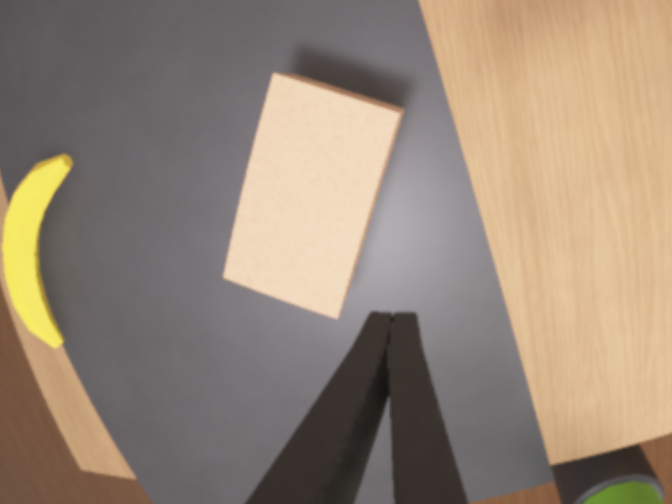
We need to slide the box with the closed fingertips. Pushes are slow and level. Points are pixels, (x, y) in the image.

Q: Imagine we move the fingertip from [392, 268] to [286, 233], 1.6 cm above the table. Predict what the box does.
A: It slides, and turns clockwise by about 35° (seen from above).

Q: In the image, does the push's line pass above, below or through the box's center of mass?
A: Below it
